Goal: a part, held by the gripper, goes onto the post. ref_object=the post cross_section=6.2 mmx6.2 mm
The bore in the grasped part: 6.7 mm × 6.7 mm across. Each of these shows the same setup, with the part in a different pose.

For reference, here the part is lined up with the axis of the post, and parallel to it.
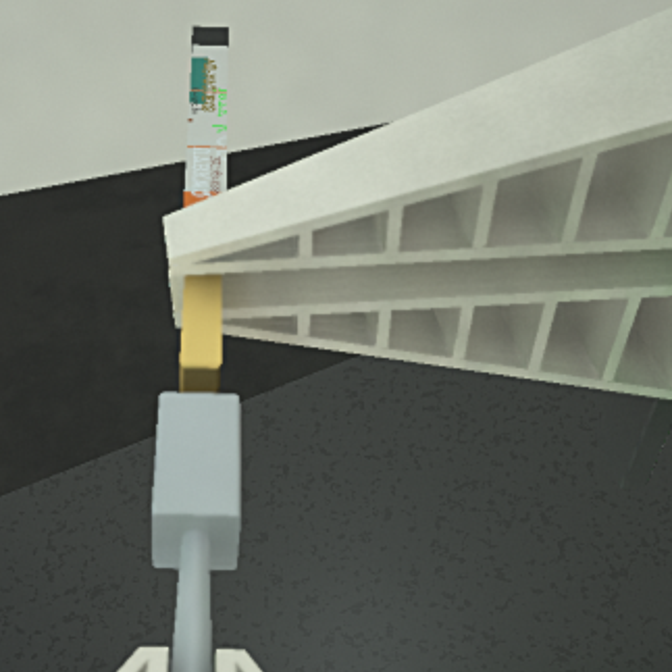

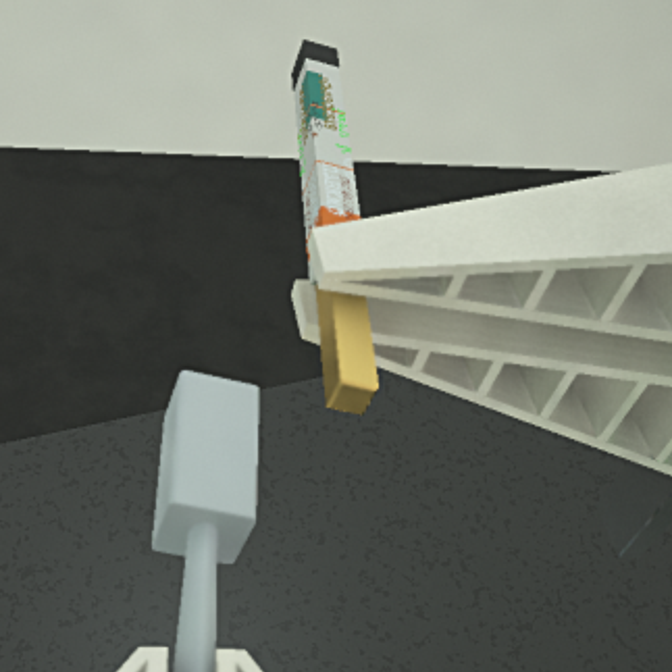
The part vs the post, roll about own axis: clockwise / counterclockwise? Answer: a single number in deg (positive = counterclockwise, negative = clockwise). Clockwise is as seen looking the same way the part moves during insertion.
+1
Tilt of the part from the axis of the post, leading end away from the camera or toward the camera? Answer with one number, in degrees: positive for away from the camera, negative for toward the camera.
-5
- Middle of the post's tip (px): (352, 399)

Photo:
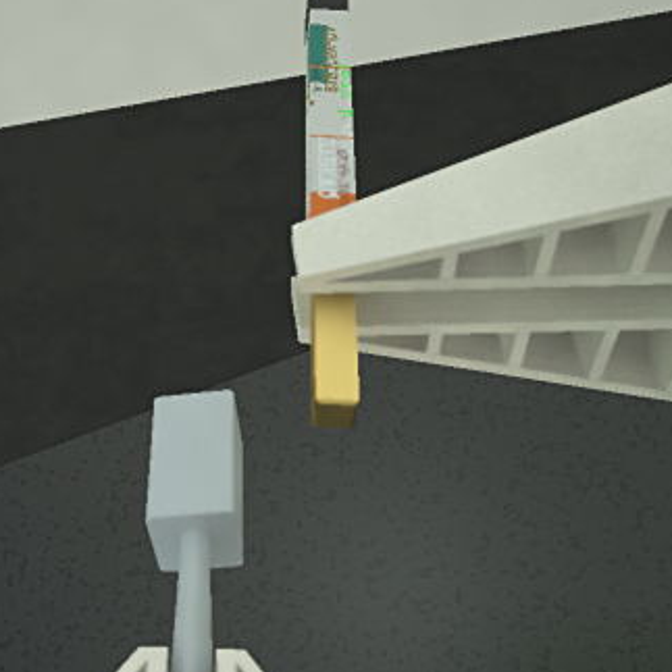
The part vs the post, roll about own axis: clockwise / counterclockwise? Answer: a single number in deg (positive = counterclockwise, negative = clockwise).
+10
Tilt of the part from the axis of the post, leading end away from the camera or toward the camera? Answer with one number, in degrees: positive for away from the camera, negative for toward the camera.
+6
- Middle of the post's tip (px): (334, 415)

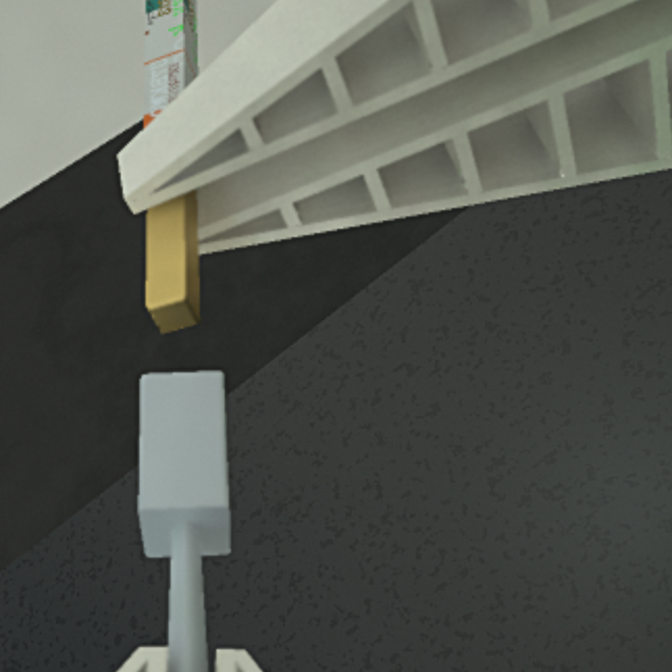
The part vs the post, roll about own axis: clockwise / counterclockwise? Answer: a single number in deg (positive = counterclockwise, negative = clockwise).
-18
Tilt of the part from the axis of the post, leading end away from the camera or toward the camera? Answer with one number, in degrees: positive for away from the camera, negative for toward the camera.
0
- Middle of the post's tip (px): (173, 316)

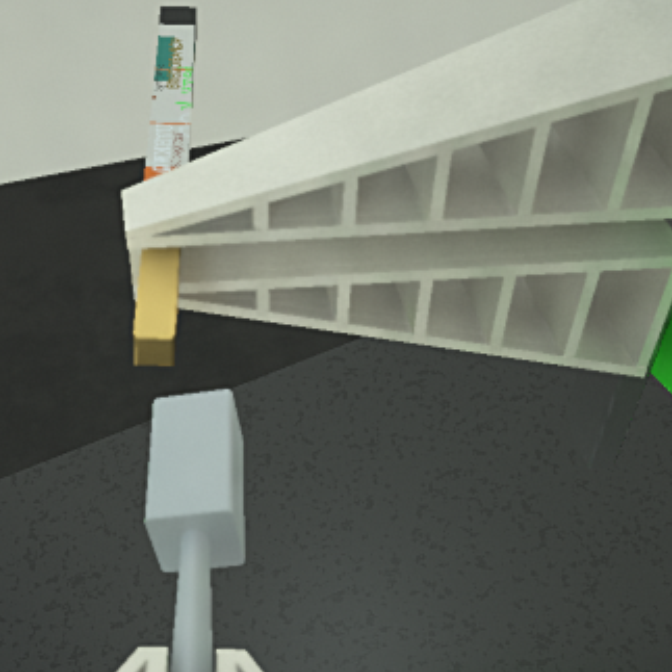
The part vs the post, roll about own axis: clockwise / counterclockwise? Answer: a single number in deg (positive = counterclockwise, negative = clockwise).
+12
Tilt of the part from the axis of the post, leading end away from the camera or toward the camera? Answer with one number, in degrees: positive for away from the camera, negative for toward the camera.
0
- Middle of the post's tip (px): (154, 352)

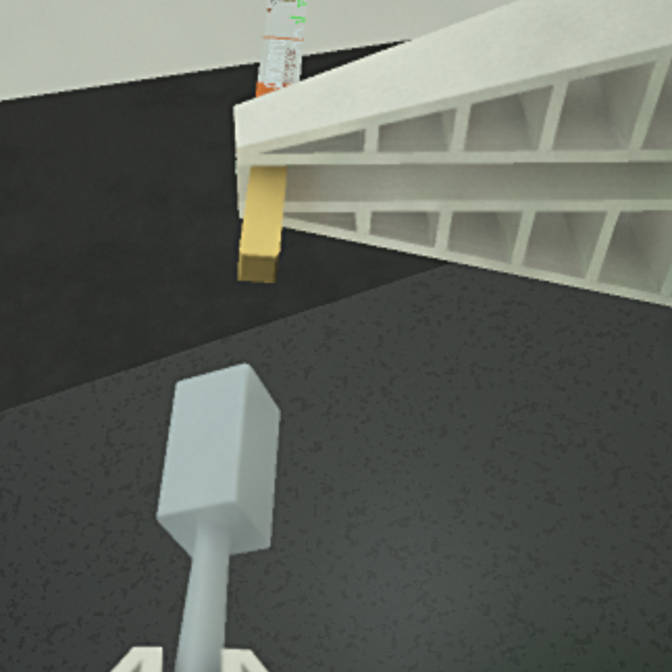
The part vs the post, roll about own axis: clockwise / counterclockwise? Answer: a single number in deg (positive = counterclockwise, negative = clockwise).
+28
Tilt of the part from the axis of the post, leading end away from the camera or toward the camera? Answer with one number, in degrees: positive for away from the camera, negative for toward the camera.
-2
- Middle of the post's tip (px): (257, 268)

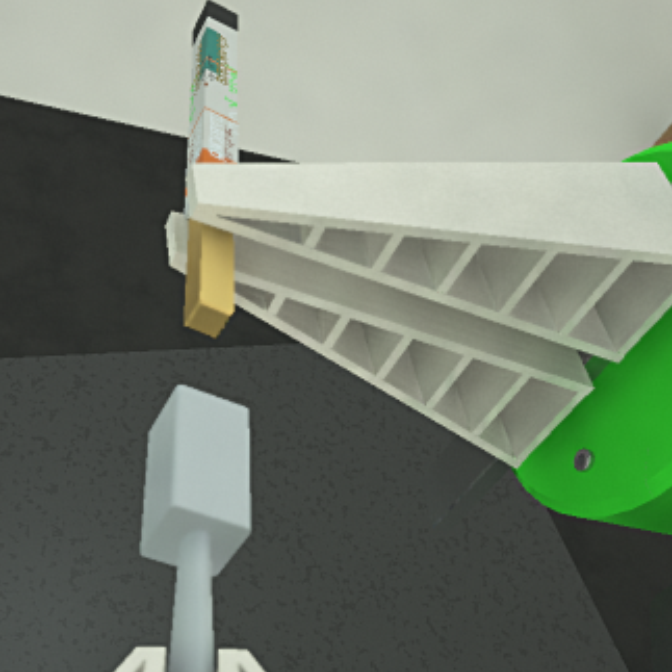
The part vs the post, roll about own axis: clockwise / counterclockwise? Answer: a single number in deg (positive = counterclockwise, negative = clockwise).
+1
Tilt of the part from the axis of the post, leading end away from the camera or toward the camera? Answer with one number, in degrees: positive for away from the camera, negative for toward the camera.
0
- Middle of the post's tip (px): (208, 320)

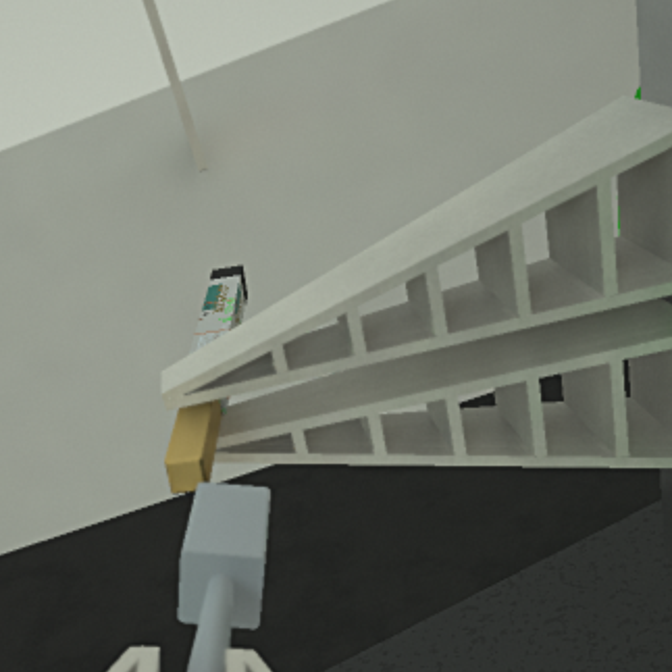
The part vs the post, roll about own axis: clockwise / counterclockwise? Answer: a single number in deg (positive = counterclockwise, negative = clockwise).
-13
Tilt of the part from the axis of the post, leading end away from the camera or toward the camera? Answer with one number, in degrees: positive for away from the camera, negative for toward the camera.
+3
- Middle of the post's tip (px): (186, 476)
